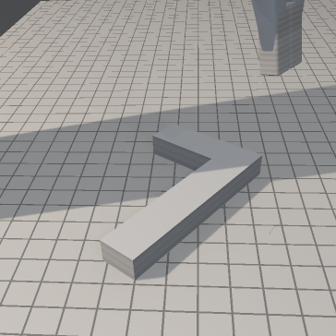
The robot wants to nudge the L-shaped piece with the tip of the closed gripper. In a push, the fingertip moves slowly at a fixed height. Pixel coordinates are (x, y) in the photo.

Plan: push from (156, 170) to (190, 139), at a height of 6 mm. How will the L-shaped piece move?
It slides, and turns clockwise by about 15° (seen from above).
